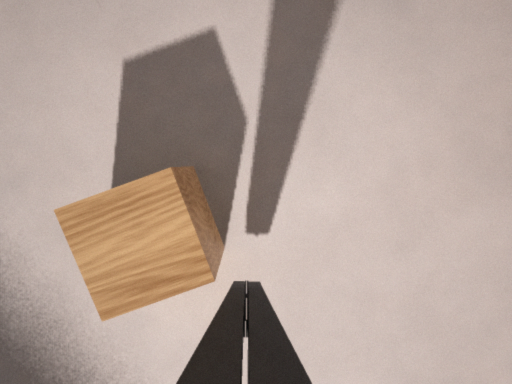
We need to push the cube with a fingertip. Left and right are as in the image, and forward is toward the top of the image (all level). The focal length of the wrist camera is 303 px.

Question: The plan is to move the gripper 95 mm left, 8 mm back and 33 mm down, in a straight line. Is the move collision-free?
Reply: No

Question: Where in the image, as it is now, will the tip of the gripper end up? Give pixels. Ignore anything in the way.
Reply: (88, 282)

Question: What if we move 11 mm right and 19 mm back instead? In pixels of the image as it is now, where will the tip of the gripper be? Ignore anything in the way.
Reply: (269, 328)

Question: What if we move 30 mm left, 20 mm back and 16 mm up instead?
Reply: (179, 349)
